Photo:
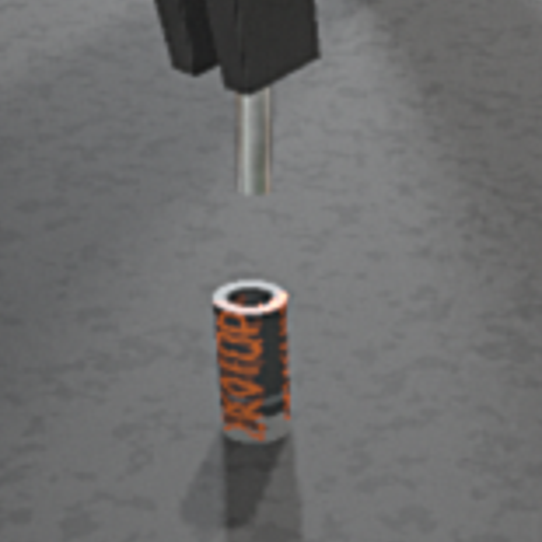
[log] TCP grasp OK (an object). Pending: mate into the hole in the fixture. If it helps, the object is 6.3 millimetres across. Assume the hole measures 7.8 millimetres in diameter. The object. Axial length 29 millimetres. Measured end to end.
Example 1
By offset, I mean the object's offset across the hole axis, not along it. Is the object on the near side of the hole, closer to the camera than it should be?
No
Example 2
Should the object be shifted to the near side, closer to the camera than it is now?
Yes
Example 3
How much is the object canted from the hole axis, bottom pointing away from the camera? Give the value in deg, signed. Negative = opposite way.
-5
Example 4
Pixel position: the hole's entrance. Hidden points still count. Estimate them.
(249, 296)
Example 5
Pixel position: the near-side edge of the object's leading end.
(253, 194)
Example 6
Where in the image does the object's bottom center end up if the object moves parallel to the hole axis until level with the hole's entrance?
(257, 288)
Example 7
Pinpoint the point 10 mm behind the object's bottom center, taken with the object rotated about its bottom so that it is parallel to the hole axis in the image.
(249, 130)
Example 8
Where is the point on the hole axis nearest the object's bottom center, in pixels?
(244, 197)
